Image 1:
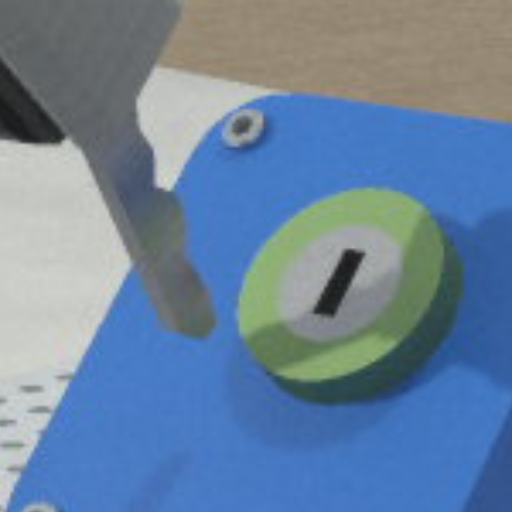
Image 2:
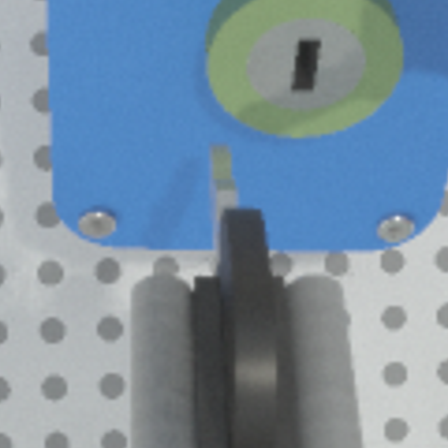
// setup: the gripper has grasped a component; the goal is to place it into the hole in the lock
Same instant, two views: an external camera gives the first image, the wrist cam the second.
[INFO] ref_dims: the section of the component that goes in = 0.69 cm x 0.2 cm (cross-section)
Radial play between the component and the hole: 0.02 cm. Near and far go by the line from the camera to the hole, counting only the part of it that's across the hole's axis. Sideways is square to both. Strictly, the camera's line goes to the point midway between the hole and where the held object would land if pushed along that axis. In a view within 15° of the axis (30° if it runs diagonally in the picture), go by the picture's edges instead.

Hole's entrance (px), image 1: x=339, y=282
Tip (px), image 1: x=201, y=331
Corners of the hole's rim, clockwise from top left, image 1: x=345, y=248, x=366, y=252, x=333, y=317, x=312, y=313
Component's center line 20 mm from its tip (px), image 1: x=128, y=166
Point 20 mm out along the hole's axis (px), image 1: x=243, y=163
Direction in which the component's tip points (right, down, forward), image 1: [0.30, 0.78, 0.55]
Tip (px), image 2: x=218, y=152
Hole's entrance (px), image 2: x=306, y=65
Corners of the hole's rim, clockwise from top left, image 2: x=298, y=38, x=321, y=39, x=313, y=91, x=291, y=90
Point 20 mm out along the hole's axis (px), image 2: x=325, y=197
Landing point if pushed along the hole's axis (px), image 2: x=217, y=128
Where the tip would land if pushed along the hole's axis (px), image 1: x=220, y=353

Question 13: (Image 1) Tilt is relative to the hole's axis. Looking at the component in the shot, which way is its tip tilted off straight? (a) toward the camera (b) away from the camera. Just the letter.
a

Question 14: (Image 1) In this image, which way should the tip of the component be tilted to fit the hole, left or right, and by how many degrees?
Right, 13 degrees

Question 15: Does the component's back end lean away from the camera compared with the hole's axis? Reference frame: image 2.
No

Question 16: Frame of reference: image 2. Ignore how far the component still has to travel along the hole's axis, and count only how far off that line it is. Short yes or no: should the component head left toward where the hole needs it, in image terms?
No

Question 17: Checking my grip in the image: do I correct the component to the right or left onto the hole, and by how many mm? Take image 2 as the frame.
Right, 10.5 mm
